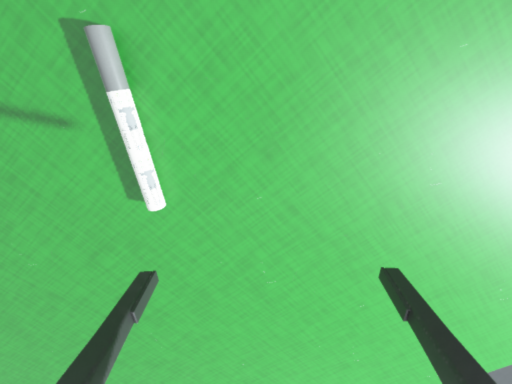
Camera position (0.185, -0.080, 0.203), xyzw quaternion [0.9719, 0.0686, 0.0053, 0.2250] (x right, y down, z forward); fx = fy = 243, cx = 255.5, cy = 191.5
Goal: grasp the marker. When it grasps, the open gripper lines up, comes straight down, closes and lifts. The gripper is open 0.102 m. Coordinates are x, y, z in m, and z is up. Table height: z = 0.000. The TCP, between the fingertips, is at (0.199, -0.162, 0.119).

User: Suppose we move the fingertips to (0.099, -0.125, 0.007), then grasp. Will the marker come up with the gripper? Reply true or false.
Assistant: true
